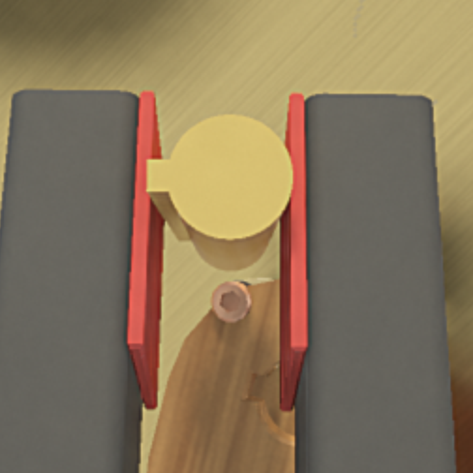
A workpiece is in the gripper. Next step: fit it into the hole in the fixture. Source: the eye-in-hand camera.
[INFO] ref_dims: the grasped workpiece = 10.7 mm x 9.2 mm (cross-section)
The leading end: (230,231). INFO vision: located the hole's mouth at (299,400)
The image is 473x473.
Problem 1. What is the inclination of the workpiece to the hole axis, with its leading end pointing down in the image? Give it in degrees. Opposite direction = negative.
+3
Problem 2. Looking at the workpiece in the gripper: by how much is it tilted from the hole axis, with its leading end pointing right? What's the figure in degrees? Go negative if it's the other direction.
-12
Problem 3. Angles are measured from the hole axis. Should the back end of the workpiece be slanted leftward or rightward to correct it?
It should be slanted leftward.
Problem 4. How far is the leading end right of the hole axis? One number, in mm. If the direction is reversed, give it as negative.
-6.7
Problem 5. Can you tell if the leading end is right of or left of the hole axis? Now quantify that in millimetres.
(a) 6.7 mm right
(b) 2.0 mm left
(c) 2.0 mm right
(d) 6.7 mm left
d
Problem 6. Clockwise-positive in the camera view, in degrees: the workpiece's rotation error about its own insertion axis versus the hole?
-14°
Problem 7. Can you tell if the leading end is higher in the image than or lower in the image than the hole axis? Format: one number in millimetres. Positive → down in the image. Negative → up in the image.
-20.3
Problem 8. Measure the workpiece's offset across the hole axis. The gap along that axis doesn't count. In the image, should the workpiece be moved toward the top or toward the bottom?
Bottom
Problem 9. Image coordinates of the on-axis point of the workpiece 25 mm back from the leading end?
(230,211)
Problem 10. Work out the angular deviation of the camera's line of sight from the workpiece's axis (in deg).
4
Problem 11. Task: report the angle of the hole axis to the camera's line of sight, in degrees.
11
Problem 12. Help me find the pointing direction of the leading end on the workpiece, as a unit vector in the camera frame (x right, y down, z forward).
[0.01, 0.13, 0.99]
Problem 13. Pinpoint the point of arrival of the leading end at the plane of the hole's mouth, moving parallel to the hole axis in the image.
(244,233)
